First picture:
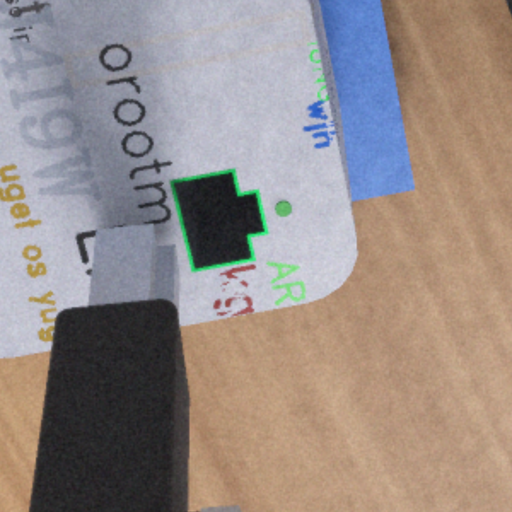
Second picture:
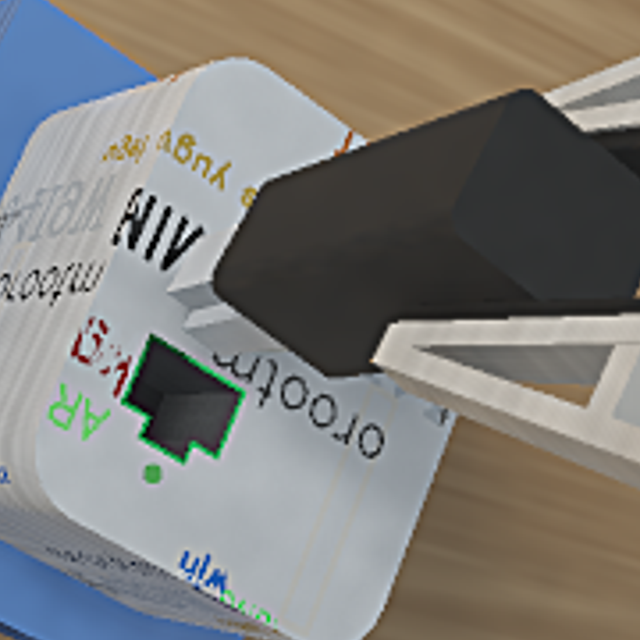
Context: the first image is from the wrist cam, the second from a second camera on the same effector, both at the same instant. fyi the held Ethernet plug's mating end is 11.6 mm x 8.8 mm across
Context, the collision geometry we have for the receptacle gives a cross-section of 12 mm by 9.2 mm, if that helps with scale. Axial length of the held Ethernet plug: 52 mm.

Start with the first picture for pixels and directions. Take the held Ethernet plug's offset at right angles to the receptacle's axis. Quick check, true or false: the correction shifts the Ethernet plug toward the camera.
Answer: True

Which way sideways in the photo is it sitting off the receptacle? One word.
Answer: left

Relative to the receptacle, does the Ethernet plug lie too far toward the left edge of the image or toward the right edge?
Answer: It lies too far toward the left edge.

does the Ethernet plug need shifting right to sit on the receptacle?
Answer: yes

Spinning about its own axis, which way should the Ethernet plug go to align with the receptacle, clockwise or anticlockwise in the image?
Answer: It should go anticlockwise.

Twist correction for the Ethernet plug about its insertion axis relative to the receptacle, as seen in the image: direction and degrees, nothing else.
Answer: counterclockwise 6°

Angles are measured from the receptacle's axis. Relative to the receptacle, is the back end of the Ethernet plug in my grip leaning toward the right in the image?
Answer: Yes

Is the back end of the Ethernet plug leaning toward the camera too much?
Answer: No

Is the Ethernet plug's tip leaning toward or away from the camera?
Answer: It's leaning toward the camera.
